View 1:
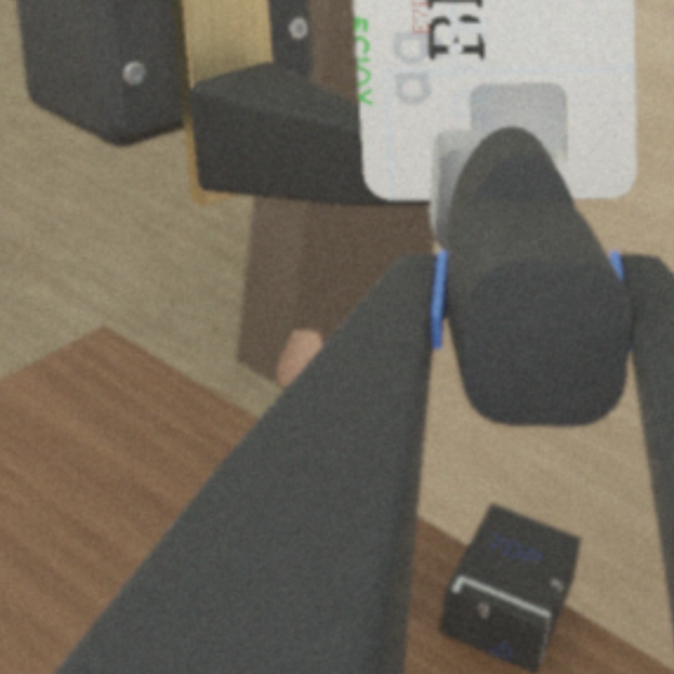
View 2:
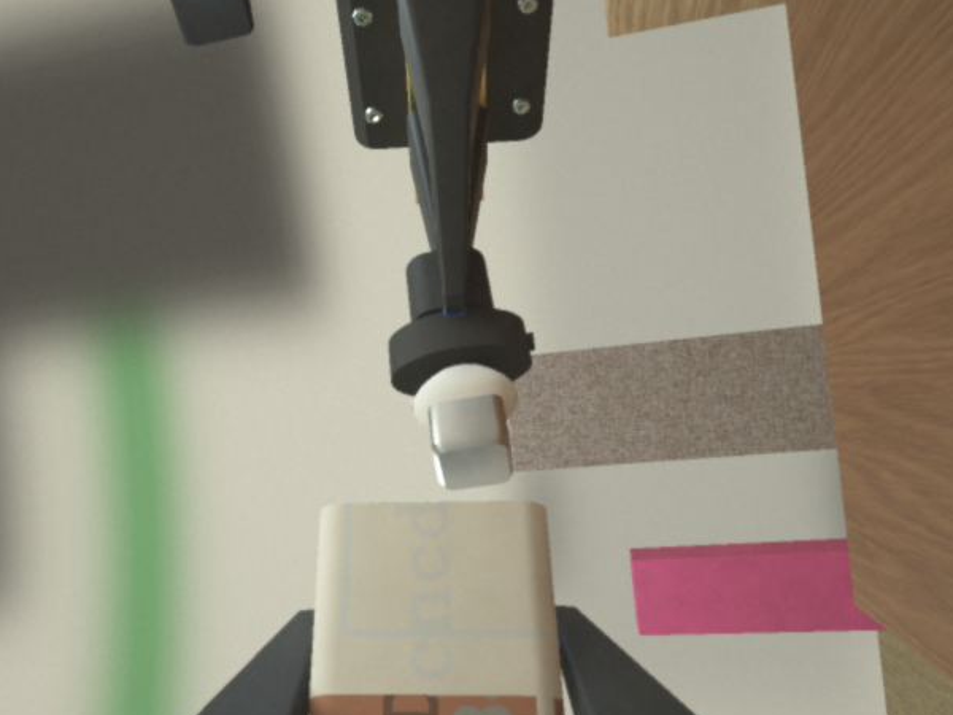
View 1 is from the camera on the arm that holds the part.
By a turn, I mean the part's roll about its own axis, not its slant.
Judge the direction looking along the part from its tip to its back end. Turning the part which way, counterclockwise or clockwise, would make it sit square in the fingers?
Clockwise
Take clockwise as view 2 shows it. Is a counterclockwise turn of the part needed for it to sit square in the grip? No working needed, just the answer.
No
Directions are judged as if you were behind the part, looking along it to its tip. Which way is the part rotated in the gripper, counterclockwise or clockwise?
Clockwise
